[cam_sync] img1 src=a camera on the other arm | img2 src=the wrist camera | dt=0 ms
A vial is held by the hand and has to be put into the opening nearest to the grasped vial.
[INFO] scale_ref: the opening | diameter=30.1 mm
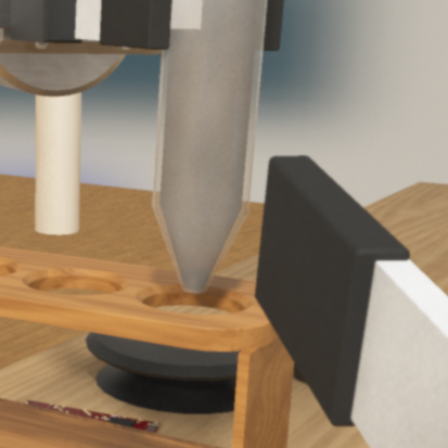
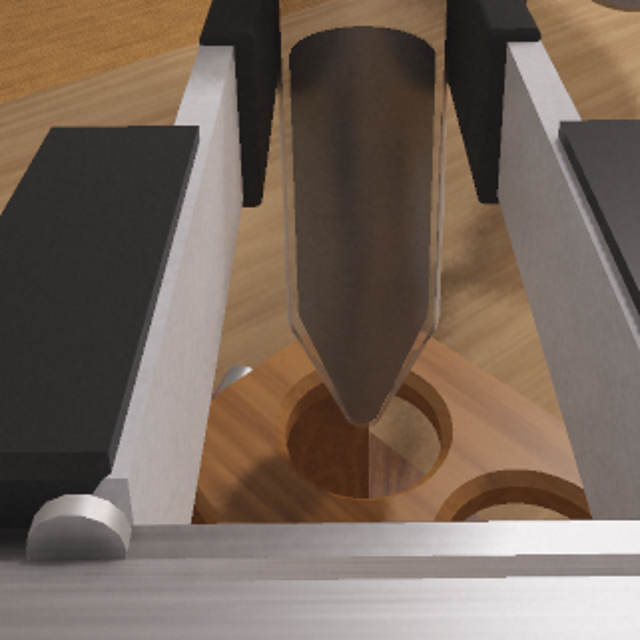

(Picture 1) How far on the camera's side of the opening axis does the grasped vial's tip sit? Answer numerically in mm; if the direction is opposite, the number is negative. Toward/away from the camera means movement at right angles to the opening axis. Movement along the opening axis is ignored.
-0.1
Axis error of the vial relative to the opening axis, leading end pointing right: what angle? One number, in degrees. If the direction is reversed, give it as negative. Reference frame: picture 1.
-1
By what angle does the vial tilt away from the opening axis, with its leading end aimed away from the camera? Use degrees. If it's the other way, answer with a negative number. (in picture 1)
+1
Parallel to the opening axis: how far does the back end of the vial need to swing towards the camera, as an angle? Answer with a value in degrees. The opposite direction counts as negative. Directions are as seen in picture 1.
-1
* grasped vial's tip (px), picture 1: (193, 290)
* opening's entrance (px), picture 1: (193, 298)
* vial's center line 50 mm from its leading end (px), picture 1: (206, 120)
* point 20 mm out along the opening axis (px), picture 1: (197, 232)
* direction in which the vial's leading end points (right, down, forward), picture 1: [-0.02, 0.97, 0.25]
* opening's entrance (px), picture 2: (363, 423)
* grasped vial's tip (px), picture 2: (363, 414)
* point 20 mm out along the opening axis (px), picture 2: (363, 342)
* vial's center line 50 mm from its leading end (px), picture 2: (362, 189)
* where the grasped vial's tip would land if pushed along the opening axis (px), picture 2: (363, 424)
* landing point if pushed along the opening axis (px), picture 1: (193, 298)
